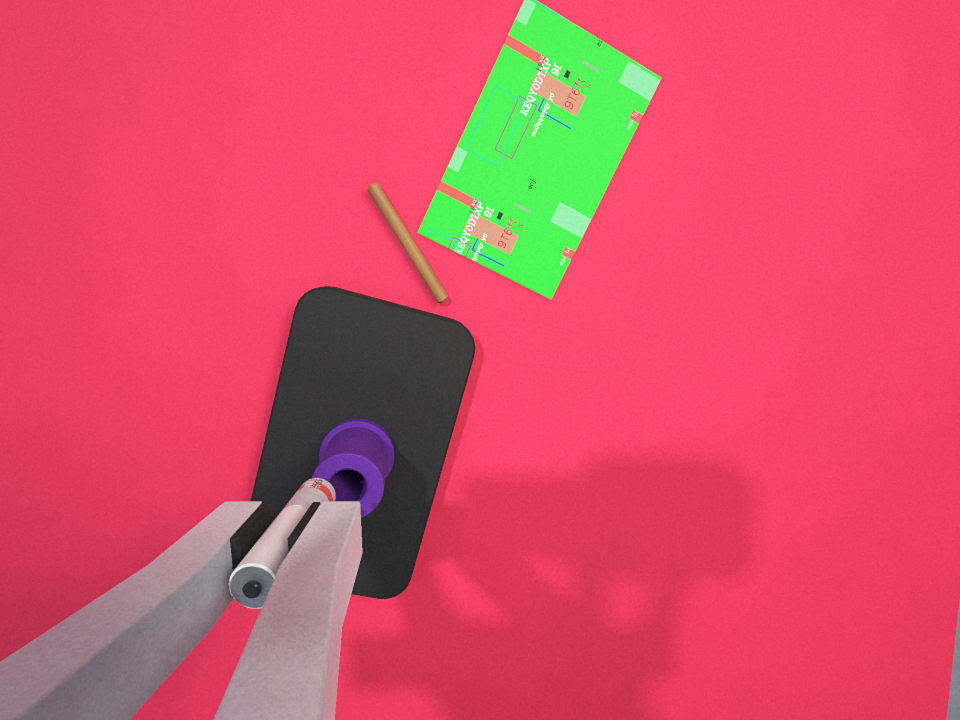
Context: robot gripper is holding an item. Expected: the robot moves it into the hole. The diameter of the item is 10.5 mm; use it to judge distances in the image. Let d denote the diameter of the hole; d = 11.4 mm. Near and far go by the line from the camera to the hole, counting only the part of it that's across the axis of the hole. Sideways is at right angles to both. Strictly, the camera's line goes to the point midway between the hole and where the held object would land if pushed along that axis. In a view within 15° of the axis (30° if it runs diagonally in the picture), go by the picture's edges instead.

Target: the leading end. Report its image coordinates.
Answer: (317, 494)
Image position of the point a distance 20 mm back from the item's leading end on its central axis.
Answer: (293, 529)
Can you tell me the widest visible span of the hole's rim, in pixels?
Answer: 39
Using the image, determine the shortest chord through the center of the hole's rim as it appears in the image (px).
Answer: 35
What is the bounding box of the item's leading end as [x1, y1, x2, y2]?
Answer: [300, 478, 335, 510]
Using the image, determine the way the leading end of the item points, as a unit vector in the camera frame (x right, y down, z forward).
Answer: [0.00, -0.19, 0.98]
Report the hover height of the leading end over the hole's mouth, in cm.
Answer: 0.5
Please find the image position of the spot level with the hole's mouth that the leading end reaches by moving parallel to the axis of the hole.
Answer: (320, 487)
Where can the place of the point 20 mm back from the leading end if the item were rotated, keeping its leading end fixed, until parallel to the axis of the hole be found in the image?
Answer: (303, 528)
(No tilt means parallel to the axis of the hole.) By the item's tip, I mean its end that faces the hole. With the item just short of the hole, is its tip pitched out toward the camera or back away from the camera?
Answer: Out toward the camera
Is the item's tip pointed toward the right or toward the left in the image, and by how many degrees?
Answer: Toward the right, 6°
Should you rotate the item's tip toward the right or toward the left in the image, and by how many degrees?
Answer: Toward the left, 6°
